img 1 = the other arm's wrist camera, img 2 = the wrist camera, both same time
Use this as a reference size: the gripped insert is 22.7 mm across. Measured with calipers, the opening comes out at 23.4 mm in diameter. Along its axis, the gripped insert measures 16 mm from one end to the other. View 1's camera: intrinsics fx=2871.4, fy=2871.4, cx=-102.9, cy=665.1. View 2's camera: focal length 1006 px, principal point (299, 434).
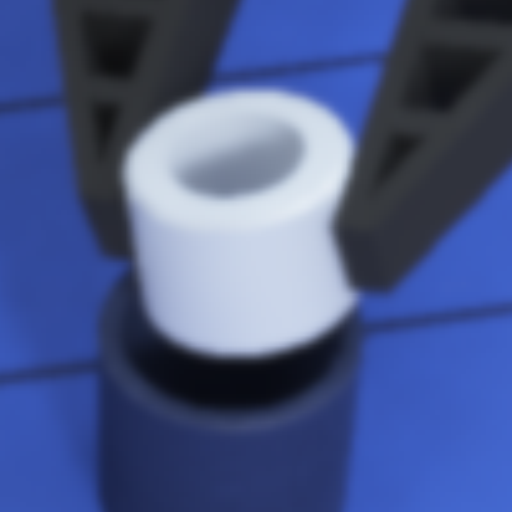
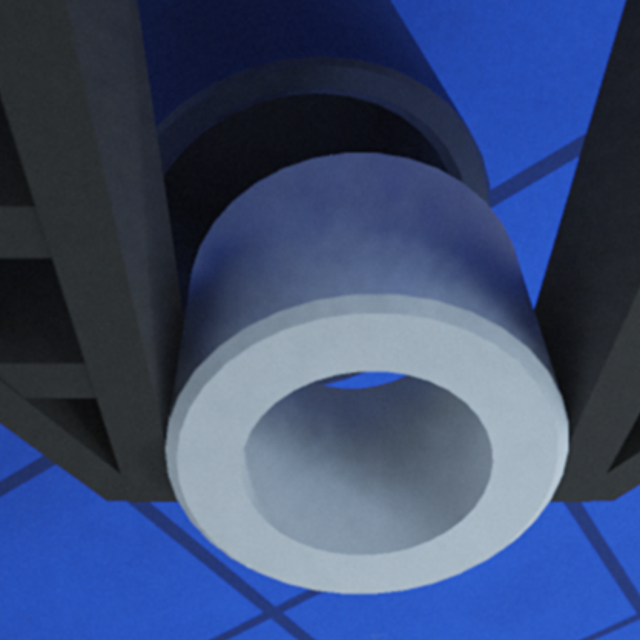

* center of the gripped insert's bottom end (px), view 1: (252, 282)
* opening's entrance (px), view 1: (230, 326)
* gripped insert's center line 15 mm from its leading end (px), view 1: (237, 167)
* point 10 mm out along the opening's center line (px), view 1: (234, 260)
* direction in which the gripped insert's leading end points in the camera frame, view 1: [0.19, 0.68, 0.71]
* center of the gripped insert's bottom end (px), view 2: (354, 307)
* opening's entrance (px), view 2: (304, 248)
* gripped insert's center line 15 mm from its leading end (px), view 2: (365, 453)
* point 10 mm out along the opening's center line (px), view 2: (331, 332)
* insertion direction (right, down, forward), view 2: [-0.17, -0.69, 0.70]
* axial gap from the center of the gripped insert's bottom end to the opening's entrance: 7.5 mm
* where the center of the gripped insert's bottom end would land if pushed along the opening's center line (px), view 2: (333, 246)
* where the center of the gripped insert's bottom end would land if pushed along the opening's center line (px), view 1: (249, 331)

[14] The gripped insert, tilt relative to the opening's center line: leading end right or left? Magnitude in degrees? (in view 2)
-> right, 9°

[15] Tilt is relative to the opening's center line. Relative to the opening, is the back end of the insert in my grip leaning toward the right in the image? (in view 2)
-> No

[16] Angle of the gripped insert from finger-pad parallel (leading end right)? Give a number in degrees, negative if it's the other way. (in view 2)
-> 0

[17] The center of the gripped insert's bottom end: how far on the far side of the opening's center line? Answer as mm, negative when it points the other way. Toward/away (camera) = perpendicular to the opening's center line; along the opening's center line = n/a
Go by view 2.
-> 0.7

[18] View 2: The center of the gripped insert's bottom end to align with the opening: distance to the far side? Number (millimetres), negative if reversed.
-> -0.7

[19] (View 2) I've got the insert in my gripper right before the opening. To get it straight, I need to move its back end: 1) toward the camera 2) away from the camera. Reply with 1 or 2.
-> 2

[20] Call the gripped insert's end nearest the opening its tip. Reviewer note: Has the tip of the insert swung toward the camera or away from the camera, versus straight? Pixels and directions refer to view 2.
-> The tip has swung 6° away from the camera.

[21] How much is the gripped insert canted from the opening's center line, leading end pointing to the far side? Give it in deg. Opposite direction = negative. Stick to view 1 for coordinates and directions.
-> -6

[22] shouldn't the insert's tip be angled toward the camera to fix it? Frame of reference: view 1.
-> no
